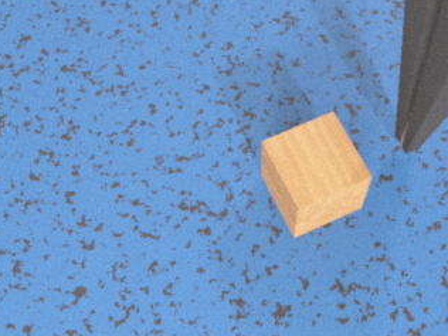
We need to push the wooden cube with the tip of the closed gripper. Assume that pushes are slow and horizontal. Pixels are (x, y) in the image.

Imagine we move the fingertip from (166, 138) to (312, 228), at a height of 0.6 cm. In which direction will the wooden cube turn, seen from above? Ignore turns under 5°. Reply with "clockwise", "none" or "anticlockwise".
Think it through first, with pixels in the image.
In the image, it goes mostly right.
The center of mass is at (313, 175). Projected to the push's height, it's at (311, 184).
The push's line passes below the center of mass.
Pushing right, below the center of mass, turns it counterclockwise.
Answer: anticlockwise
